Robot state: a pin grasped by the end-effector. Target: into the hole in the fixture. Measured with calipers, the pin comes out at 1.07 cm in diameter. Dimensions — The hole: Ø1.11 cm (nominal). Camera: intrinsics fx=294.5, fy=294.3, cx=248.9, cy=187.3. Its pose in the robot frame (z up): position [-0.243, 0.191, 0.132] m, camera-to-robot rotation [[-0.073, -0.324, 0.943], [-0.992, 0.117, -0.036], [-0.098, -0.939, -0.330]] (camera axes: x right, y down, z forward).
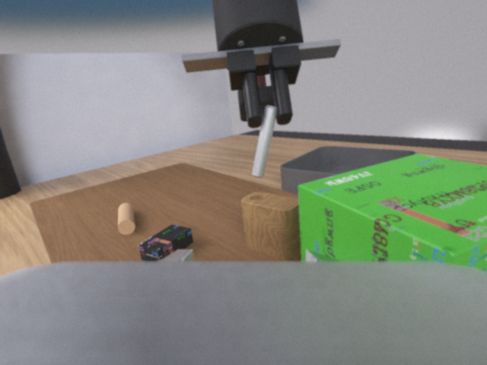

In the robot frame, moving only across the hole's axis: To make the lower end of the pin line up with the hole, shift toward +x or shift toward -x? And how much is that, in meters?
Can't tell exactly from this view: somewhere between 0.0240 m -x and 0.0140 m -x. I'd look again from closer, or from another side.
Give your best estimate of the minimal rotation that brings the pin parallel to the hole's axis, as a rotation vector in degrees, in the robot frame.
[-16, 0, 0]
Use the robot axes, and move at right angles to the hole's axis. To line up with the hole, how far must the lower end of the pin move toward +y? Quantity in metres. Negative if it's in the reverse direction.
0.0038
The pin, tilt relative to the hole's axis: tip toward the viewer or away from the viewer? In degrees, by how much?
Toward, 2°
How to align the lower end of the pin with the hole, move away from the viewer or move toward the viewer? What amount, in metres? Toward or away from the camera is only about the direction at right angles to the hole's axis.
Can't tell exactly from this view: probably between 0.0280 m toward and 0.0180 m toward. I'd look again from closer, or from another side.
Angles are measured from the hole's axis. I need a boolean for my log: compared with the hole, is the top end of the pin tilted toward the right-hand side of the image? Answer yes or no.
yes
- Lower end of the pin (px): (257, 176)
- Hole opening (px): (256, 197)
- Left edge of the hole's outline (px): (249, 198)
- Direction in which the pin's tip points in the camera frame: [-0.18, 0.94, 0.30]
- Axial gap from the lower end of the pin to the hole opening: 0.0121 m
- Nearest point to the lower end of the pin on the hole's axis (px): (255, 183)
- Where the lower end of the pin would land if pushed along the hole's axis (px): (258, 189)
